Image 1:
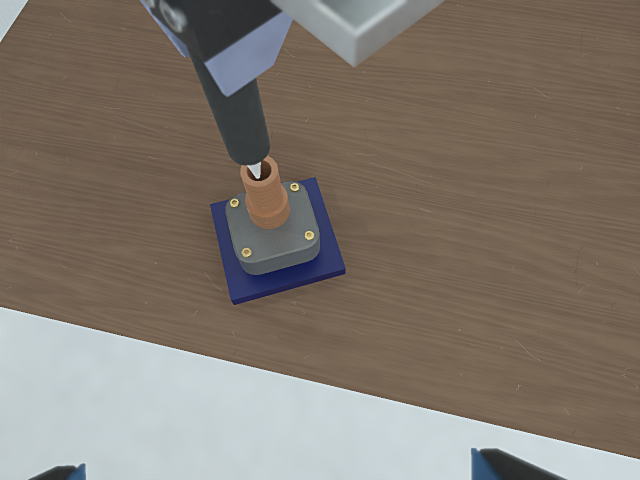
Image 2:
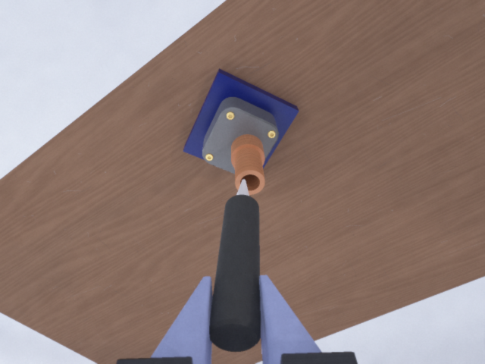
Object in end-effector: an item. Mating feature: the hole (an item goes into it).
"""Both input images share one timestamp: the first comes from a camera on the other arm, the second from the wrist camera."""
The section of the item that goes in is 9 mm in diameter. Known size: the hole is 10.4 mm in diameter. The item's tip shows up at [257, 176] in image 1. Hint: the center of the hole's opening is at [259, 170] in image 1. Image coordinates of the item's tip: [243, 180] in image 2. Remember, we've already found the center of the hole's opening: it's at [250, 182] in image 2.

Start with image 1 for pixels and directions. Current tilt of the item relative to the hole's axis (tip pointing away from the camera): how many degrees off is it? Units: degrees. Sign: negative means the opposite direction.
5

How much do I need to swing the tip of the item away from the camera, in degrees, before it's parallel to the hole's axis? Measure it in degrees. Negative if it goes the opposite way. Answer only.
-5

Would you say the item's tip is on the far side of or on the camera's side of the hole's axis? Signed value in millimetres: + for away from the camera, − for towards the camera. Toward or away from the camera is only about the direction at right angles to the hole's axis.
-4.3
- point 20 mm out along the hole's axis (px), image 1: [251, 141]
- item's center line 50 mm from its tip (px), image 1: [235, 103]
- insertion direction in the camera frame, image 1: [0.02, 0.40, 0.92]
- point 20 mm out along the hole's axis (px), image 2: [252, 206]
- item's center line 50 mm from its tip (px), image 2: [239, 248]
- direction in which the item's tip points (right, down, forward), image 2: [0.04, -0.53, 0.85]
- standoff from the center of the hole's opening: 2.4 mm
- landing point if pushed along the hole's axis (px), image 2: [243, 178]
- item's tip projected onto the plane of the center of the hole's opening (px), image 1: [258, 179]
